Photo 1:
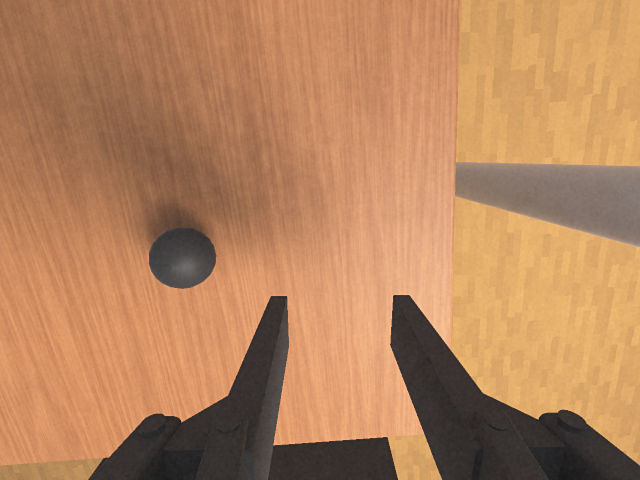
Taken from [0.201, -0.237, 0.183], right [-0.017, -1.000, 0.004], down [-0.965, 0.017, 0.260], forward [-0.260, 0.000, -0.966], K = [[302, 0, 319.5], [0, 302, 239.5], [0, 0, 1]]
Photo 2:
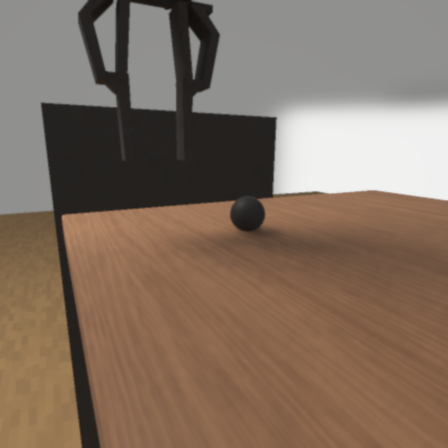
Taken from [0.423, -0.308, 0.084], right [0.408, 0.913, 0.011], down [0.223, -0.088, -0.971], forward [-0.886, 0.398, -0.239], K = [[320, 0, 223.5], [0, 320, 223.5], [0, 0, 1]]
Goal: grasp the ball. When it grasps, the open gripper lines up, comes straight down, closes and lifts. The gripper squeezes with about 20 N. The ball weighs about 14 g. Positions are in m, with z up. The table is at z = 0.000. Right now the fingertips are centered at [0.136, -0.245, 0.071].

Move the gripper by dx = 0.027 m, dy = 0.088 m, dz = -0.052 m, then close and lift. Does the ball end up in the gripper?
Yes

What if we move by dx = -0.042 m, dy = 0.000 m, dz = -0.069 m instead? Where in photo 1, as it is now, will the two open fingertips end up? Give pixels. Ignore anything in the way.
[300, 324] and [364, 324]

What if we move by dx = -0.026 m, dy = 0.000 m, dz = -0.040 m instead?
[297, 325] and [373, 325]

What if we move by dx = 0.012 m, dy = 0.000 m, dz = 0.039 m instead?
[272, 355] and [425, 354]
